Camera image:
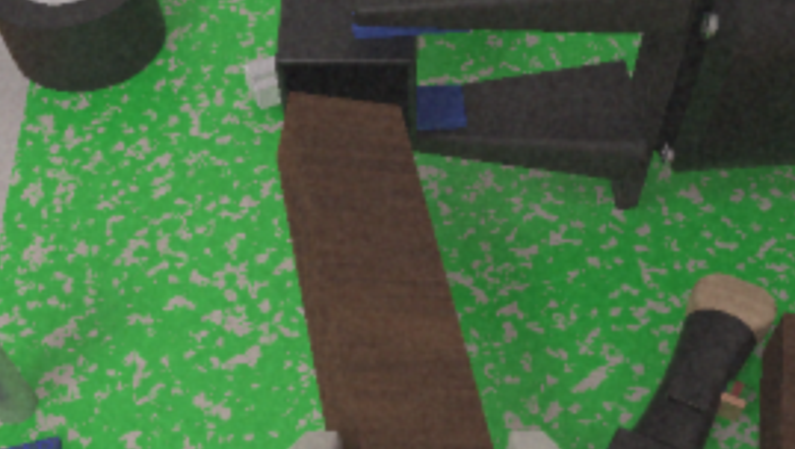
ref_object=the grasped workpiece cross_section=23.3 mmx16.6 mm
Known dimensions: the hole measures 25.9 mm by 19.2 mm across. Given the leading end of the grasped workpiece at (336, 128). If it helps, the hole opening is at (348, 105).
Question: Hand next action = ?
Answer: Tilt the grasped workpiece's tail end 12° to the left and 2° further from the camera, pivoting on its leading end. Roll it 18° anticlockwise, as seen from its tail end. Shift the grasped workpiece 2.4 mm to the right and 1.8 mm further from the camera. Then push it straight in.

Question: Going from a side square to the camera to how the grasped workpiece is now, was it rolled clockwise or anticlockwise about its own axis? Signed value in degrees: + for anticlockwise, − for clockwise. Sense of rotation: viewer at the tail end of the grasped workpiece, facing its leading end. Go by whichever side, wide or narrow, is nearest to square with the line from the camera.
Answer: -23

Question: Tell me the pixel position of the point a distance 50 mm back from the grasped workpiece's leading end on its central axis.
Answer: (378, 317)

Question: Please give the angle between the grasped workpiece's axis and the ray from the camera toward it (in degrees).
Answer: 42°

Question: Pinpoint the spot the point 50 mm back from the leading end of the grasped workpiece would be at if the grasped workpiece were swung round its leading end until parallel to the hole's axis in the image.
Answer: (324, 323)

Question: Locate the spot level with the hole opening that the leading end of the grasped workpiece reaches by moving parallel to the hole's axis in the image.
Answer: (338, 97)
